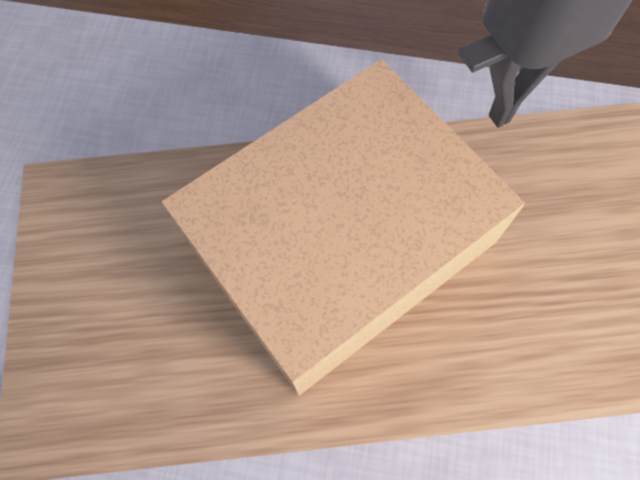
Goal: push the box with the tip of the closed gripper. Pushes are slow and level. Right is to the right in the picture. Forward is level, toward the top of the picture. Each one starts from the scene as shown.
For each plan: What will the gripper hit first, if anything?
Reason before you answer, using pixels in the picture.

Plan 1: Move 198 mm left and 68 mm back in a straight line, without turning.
Path of the gripper's tip: (499, 118) to (228, 203)
Height above the table: 41 mm to 41 mm
After 43 mm, a finger hits the box at (445, 124).
Answer: The box

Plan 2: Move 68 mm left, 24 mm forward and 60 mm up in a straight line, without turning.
Path of the gripper's tip: (499, 118) to (417, 37)
Height above the table: 41 mm to 101 mm
Nothing is in the way.
Answer: Nothing

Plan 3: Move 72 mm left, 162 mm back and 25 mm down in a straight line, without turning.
Path of the gripper's tip: (499, 118) to (410, 341)
Height above the table: 41 mm to 16 mm
After 45 mm, a finger hits the box at (480, 159).
Answer: The box
